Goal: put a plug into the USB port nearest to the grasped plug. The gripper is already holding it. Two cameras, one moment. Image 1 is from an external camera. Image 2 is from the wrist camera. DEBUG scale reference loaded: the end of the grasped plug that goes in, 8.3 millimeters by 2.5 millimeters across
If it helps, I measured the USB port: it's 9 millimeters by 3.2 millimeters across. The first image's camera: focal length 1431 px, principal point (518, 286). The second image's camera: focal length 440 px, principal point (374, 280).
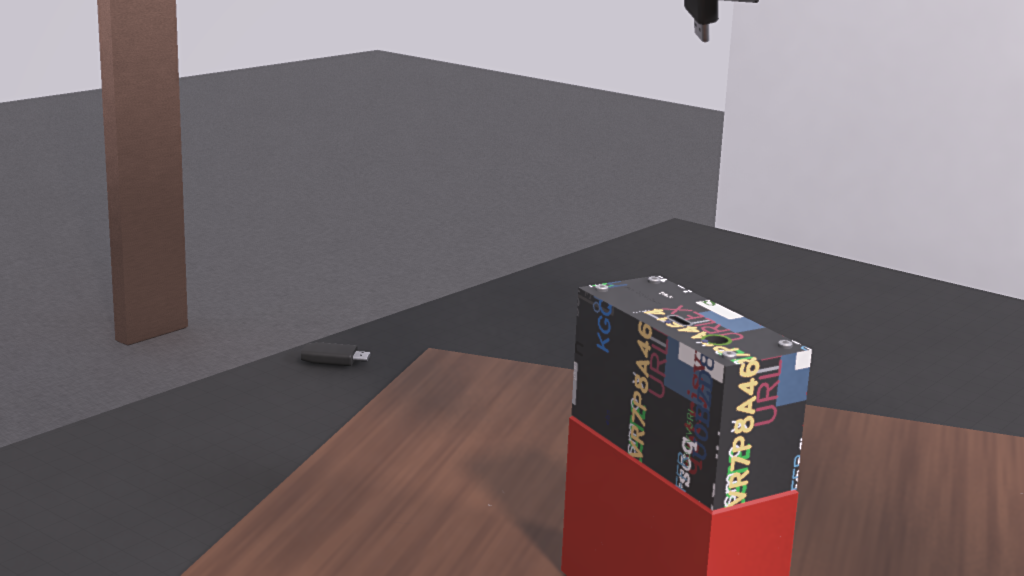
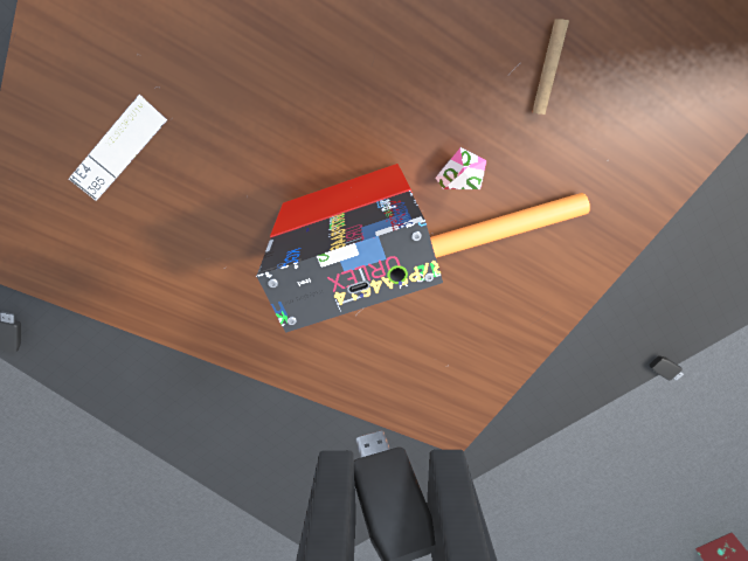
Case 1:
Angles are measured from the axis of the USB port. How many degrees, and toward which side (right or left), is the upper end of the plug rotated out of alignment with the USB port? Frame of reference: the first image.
5.9° to the left
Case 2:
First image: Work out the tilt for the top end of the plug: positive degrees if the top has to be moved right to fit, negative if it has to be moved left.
+5.9°
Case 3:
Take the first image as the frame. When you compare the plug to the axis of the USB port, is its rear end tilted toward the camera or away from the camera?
Toward
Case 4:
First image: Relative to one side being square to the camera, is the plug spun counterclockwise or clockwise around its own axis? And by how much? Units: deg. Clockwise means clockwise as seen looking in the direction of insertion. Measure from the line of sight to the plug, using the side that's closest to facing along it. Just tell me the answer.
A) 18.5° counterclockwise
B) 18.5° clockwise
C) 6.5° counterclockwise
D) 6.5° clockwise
A
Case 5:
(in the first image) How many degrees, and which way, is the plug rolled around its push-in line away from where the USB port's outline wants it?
17.6° clockwise.
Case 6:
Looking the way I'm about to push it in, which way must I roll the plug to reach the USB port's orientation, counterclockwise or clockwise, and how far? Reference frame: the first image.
Counterclockwise, 17.6°.
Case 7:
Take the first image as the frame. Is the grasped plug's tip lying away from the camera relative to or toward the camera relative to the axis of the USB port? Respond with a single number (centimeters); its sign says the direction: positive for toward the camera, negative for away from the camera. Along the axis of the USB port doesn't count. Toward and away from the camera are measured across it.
0.00
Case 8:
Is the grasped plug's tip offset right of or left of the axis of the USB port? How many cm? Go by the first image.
Right, 0.01 cm
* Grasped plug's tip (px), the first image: (702, 36)
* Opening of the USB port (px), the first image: (679, 320)
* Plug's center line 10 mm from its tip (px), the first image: (701, 4)
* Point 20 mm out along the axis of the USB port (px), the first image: (684, 258)
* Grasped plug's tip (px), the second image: (369, 435)
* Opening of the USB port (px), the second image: (358, 287)
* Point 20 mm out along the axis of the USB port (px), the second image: (360, 310)
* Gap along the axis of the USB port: 8.70 cm
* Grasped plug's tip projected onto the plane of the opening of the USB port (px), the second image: (358, 287)
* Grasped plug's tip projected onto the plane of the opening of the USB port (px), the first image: (679, 320)
